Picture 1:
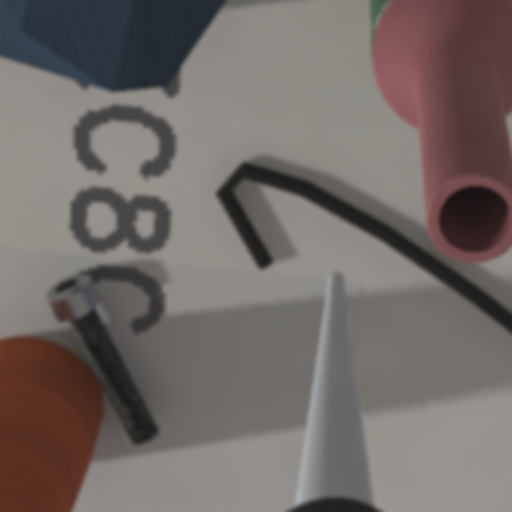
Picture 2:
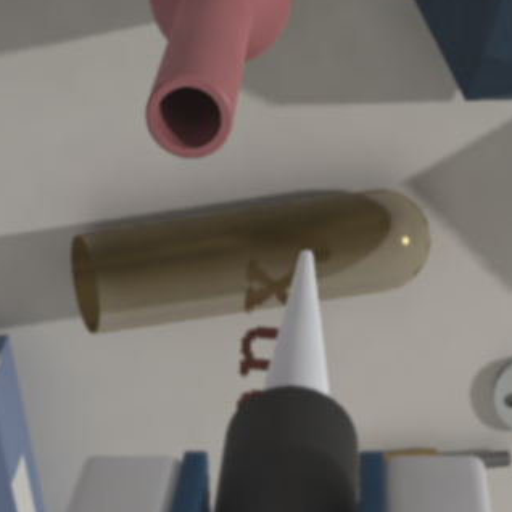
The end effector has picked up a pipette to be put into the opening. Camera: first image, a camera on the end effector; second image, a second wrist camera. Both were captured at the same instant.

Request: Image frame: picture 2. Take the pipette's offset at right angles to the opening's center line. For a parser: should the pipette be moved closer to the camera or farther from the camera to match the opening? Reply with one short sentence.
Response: It should be moved closer to the camera.
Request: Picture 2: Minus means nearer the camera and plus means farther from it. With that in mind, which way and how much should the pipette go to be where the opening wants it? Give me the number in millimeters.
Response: -3.7 mm
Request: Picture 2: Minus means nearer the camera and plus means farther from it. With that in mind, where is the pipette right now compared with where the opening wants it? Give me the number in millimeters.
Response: +3.7 mm
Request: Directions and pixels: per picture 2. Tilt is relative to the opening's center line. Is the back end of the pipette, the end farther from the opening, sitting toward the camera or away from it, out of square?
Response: Toward the camera
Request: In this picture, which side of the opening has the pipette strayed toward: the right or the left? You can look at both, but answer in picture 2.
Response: It has strayed toward the right.
